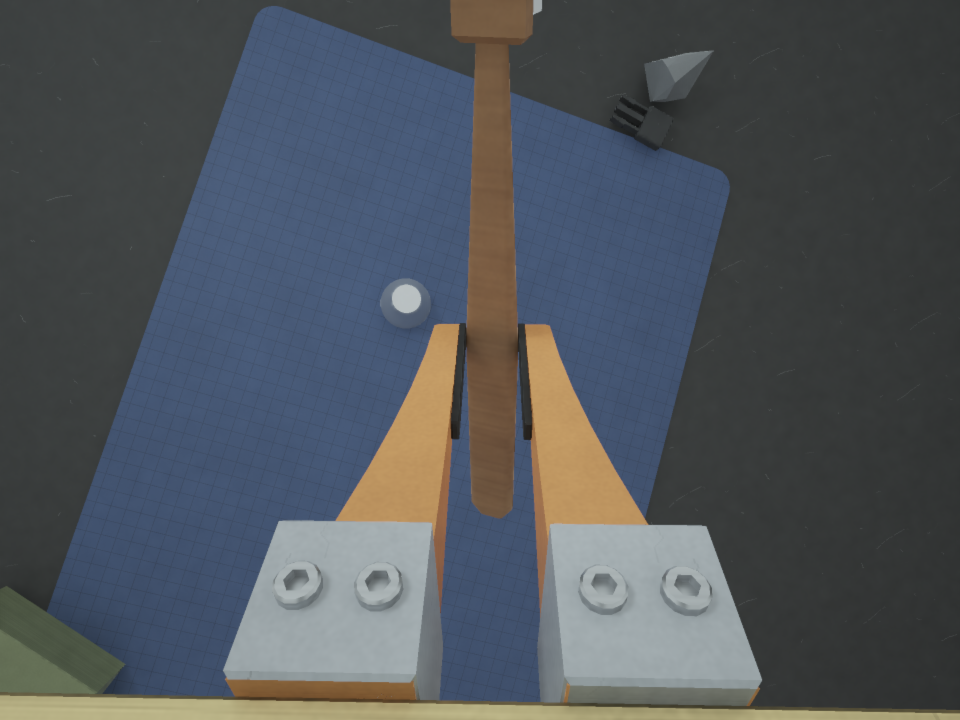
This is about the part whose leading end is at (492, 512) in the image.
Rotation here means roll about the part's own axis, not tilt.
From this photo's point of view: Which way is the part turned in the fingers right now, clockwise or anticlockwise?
Clockwise

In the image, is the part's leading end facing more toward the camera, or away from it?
Away
